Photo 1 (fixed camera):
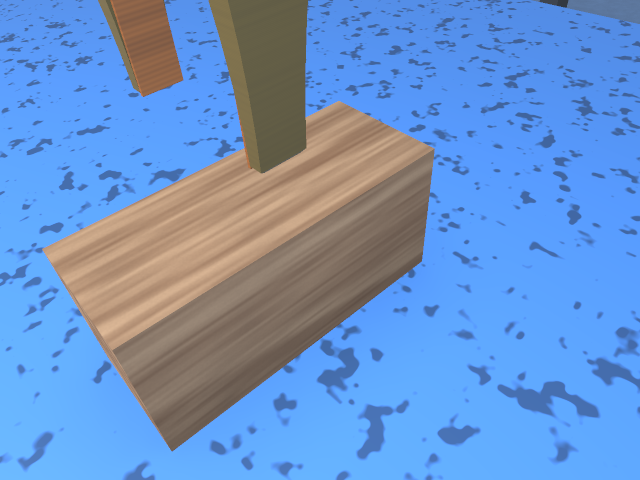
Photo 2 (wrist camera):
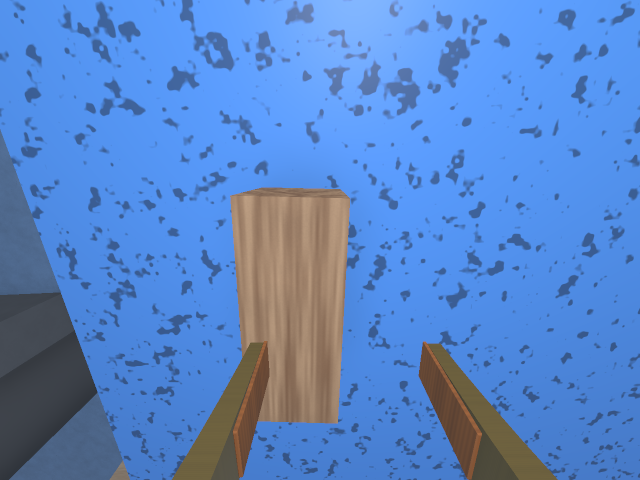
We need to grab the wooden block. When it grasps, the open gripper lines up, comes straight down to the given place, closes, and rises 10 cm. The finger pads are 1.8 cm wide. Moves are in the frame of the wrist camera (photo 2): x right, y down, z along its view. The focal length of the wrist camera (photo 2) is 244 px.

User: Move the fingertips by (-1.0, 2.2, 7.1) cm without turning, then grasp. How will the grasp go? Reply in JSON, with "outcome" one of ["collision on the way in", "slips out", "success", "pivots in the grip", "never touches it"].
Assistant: {"outcome": "collision on the way in"}

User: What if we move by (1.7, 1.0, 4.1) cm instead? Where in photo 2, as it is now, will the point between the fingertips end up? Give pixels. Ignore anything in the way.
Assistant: (365, 342)

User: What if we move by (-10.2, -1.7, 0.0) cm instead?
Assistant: (110, 319)

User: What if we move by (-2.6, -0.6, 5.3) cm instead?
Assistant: (296, 309)

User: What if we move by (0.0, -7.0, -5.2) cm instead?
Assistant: (367, 156)
